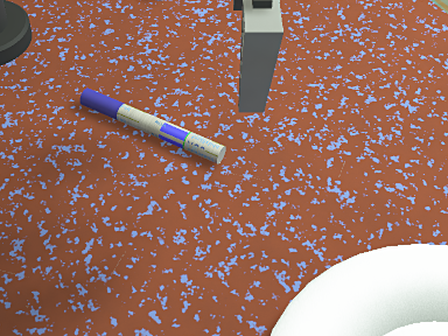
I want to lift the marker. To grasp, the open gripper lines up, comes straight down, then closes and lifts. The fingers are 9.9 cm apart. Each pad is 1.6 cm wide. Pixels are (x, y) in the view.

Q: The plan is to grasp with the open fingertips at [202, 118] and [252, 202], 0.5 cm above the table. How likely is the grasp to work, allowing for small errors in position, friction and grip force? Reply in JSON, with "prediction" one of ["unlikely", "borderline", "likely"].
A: {"prediction": "unlikely"}
